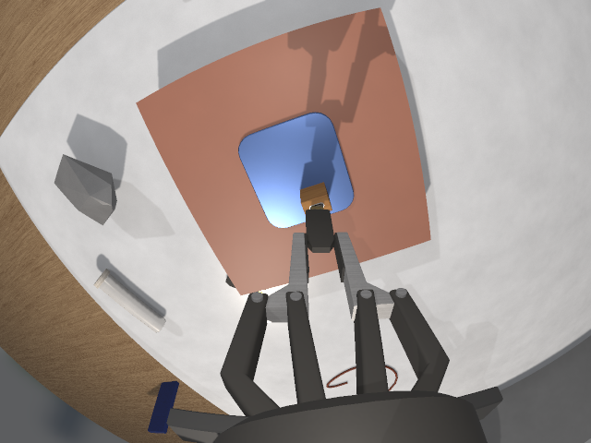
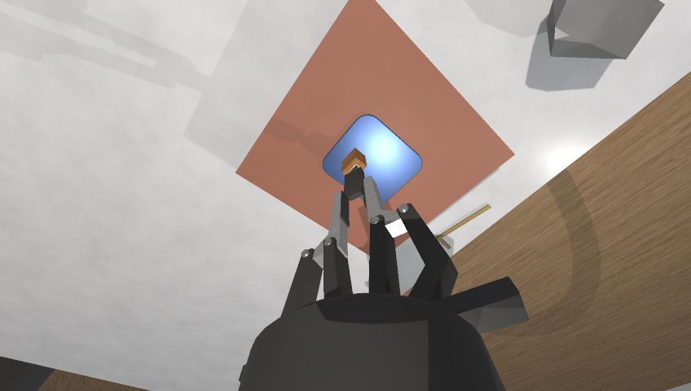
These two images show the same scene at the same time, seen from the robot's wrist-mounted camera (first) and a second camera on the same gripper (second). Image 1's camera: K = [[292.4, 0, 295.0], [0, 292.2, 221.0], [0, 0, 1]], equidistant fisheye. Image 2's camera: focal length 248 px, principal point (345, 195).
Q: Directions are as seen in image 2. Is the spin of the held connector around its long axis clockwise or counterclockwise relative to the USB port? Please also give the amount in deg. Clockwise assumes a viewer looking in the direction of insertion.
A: Clockwise, 19 degrees

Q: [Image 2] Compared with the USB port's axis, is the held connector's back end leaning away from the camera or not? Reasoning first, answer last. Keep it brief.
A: Leading end at (354, 170)
30 mm back along its center line: (354, 186)
If it were straight, that would be at (355, 189)
The difference has a component of 2.3 px towards the camera
At about 1.2 px/mm, that's 2.3 / 1.2 = 1.9 mm
Its back end leans asin(1.9 / 30) = 4° that way, so its leading end points away from the camera
So: No
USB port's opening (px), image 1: (316, 206)
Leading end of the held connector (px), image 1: (317, 207)
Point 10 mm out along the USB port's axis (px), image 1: (318, 214)
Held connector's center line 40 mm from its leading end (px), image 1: (320, 245)
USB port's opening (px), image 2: (354, 169)
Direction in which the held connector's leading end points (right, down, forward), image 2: [0.01, -0.48, 0.88]
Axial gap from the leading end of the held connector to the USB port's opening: 1.4 mm
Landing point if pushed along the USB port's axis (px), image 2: (353, 169)
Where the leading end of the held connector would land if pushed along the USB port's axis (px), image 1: (316, 206)
